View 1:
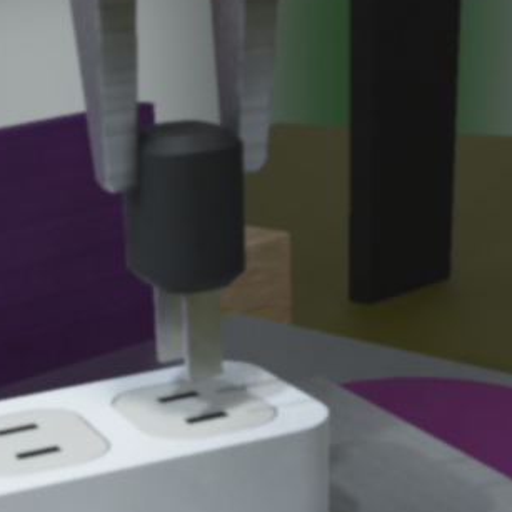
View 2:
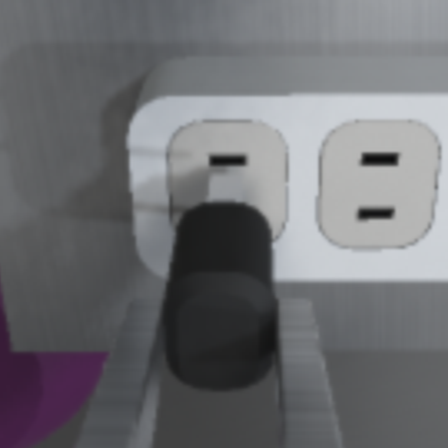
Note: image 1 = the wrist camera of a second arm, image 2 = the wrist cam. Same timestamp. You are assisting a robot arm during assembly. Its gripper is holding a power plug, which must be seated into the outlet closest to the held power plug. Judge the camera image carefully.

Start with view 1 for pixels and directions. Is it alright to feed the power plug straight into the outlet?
Yes. It's lined up and straight, so slide it straight in.
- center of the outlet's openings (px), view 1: (192, 407)
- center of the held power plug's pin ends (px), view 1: (189, 369)
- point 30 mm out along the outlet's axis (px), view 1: (183, 237)
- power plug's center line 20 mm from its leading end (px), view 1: (184, 255)
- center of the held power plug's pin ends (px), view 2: (227, 204)
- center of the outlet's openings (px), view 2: (227, 187)
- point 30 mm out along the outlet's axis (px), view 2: (223, 275)
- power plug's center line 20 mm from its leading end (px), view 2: (223, 263)
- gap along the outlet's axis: 7.0 mm
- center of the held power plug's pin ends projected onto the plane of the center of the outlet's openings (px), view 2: (228, 187)
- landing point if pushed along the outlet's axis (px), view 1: (191, 407)
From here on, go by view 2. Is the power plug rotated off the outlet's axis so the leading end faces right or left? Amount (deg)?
1 degree right
